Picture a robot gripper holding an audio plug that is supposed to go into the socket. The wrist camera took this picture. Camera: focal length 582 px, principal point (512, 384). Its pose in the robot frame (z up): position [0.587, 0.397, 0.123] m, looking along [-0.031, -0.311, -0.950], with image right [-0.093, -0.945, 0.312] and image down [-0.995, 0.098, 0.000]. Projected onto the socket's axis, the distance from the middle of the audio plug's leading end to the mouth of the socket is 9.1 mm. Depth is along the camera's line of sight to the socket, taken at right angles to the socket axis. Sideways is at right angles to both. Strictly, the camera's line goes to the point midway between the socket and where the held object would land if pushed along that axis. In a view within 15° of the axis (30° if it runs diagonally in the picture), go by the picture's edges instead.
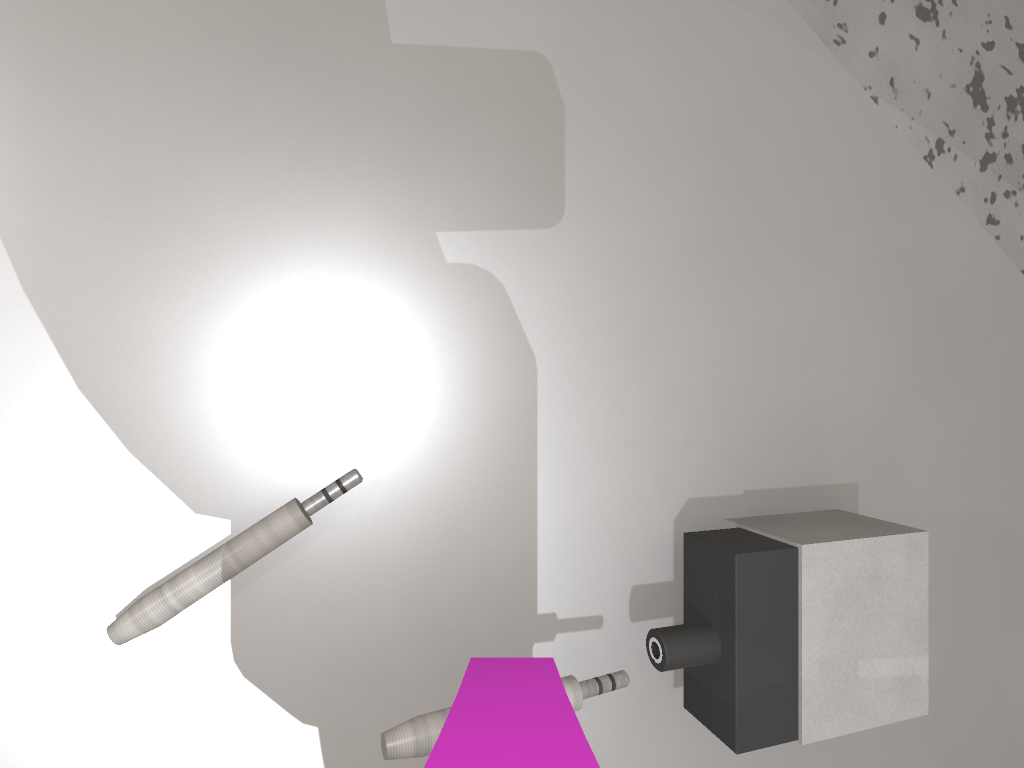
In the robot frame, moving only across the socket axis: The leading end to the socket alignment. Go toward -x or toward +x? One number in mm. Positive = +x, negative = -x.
4.0

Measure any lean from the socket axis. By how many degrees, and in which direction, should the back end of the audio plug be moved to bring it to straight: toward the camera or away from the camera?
7°, away from the camera

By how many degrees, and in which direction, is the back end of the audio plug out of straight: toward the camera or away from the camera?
7°, toward the camera

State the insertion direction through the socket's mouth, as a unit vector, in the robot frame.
[-0.10, -1.00, 0.00]

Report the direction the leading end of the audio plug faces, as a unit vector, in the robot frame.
[-0.10, -0.98, -0.15]

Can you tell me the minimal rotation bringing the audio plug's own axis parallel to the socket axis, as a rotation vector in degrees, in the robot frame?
[-8, 1, 0]

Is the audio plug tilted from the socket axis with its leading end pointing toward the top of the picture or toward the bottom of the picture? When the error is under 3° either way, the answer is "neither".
up

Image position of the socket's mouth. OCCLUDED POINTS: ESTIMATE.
(655, 650)

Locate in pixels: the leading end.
(626, 677)

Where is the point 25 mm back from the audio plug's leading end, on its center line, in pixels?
(529, 705)

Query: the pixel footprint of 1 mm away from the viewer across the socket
2.1

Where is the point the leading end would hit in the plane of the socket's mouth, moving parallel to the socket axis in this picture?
(660, 671)

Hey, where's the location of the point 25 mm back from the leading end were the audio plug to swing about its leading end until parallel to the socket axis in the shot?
(522, 696)
